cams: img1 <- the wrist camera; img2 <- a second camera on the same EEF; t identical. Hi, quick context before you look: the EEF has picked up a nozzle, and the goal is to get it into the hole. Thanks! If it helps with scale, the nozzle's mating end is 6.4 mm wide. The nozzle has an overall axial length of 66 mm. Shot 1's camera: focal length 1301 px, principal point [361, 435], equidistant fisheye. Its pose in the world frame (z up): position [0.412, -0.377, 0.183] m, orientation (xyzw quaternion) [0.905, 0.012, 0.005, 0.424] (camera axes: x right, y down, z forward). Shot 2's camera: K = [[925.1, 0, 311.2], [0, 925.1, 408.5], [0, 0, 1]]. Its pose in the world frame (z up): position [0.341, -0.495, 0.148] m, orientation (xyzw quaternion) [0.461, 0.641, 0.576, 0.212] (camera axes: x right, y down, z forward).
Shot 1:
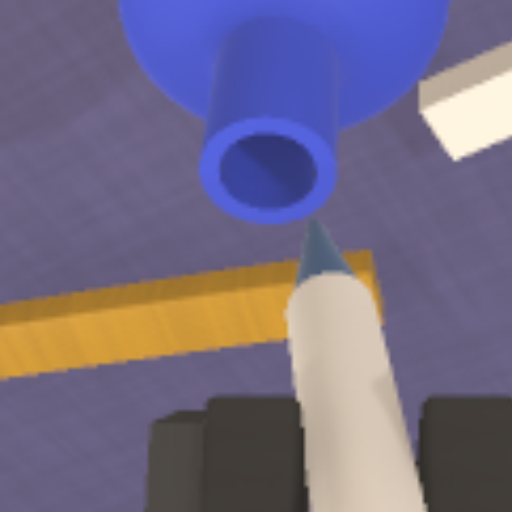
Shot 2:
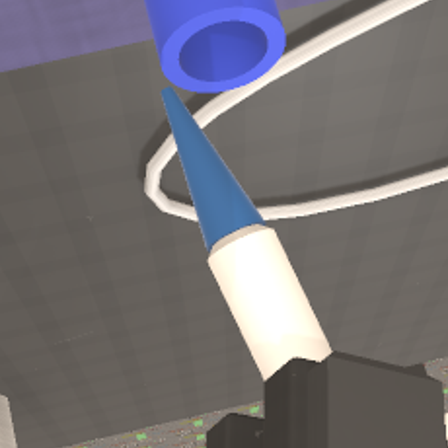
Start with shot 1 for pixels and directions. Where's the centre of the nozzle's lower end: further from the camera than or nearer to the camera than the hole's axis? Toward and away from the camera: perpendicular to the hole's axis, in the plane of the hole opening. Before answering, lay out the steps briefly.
Shot 1: tip at [314, 225], hole at [267, 172]
Shot 2: tip at [166, 90], hole at [223, 52]
Let g be the gap along the axis, d the offset away from shot 1's camera, and s the offset to the right in shot 1
s ≈ 4.5 mm
In shot 1 it looks 4.5 mm out along the axis: 0.63 g + 0.78 d - 0.02 s = 4.5
In shot 2 it looks 1.9 mm out along the axis: 0.81 g - 0.36 d + 0.46 s = 1.9
Solving: g = 1.8 mm, d = 4.5 mm
So: further
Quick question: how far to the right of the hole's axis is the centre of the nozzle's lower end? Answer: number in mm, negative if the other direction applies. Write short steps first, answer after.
Tip at [314, 225], hole at [267, 172]
Gap along the axis ≈ 1.7 mm
Pushed straight in, it lands at [314, 213]
Its miss has a component of 49.5 px to the right
Scale that way ≈ 10.94 px/mm
Offset = 49.5 / 10.94 = 4.5 mm
So: 4.5
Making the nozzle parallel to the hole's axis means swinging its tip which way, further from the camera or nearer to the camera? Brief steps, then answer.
If it were straight, the nozzle would be seen about 41° from end-on
It's seen about 25° from end-on
Its back end leans 41 - 25 = 16° nearer to the camera, so its tip points further from the camera
So: nearer
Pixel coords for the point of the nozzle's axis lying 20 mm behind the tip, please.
[334, 331]
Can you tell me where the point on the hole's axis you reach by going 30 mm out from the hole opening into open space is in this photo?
[247, 426]
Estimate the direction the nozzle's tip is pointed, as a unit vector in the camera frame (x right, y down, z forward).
[-0.11, -0.56, 0.82]
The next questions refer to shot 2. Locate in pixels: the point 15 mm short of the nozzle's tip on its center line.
[232, 229]
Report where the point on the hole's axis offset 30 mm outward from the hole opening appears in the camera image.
[302, 335]
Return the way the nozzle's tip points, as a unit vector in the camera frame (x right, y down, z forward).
[-0.43, -0.90, 0.00]
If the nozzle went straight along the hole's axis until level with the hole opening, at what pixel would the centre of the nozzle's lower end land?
[162, 75]
